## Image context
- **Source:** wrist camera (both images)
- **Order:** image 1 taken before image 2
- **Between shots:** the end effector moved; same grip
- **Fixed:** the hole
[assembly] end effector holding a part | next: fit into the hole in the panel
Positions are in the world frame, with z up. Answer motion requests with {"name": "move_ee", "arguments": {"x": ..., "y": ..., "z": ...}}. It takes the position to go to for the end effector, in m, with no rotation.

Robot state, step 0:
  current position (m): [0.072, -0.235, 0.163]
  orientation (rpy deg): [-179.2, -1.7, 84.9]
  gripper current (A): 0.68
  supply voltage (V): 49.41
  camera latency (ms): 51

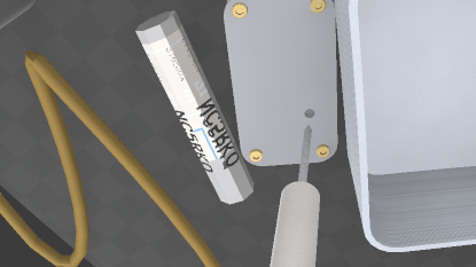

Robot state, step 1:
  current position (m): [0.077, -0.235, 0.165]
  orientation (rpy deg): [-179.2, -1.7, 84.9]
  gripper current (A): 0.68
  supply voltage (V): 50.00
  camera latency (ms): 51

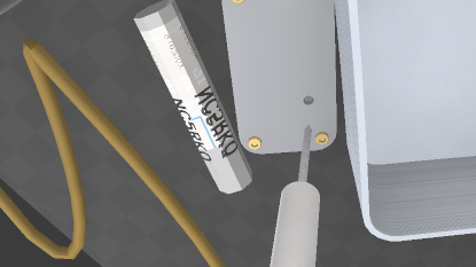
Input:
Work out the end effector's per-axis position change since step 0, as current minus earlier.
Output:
[0.005, 0.000, 0.002]

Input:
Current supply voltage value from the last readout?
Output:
50.00 V
